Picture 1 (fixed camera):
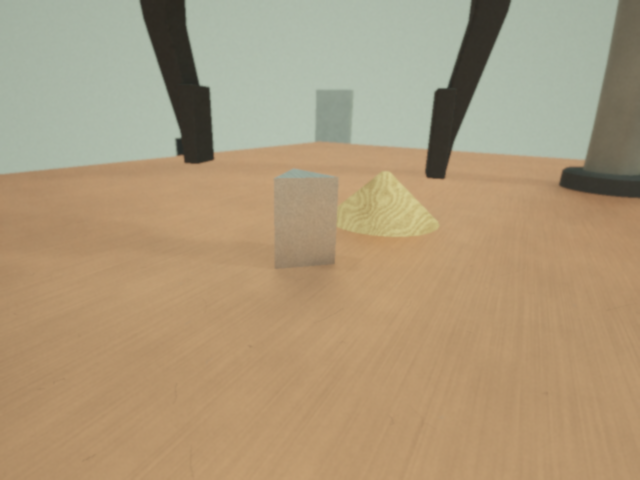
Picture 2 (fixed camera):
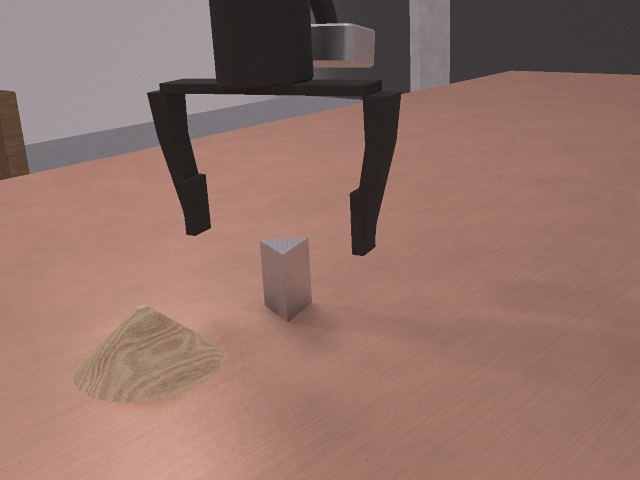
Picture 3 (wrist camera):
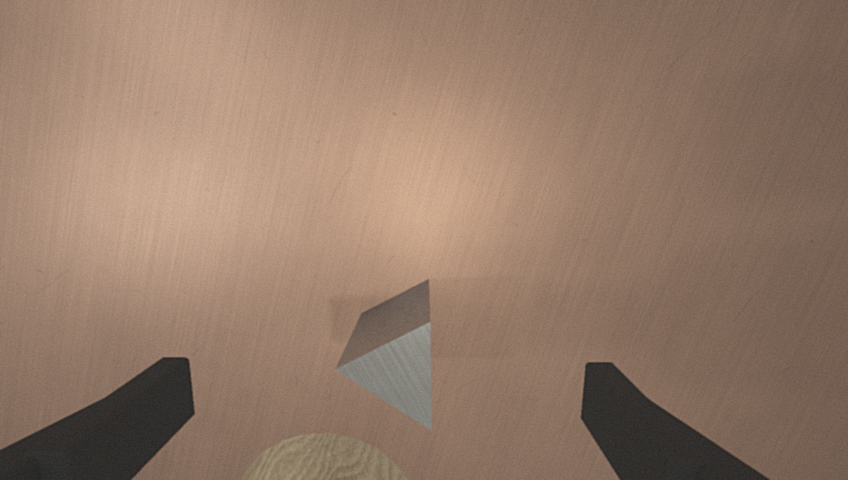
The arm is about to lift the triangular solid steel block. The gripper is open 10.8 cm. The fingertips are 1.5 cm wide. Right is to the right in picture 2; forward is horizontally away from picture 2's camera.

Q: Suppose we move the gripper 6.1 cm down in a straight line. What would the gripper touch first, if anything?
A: The table
